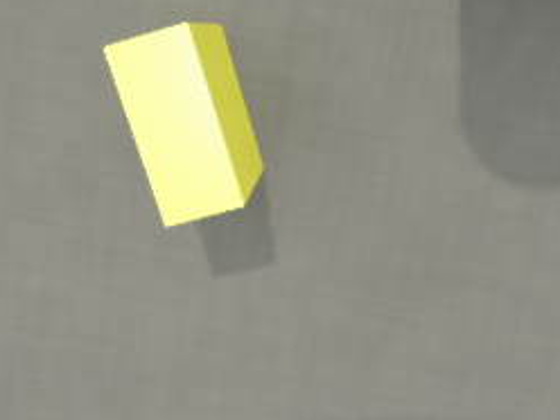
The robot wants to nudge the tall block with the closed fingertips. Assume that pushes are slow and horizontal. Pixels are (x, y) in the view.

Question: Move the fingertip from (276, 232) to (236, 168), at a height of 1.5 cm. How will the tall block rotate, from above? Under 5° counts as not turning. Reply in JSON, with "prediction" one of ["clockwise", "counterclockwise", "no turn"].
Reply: {"prediction": "no turn"}
